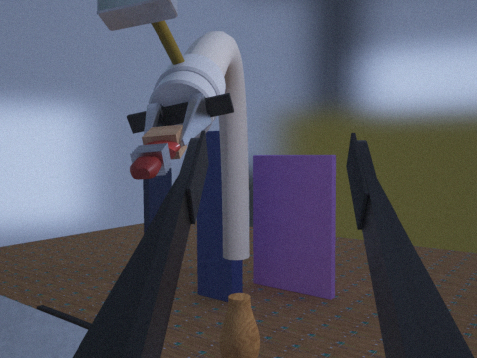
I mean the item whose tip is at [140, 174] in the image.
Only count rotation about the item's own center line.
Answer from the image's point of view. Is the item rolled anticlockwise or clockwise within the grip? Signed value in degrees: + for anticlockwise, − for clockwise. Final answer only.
-6.7
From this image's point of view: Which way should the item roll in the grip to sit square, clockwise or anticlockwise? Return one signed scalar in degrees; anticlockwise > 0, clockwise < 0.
6.7
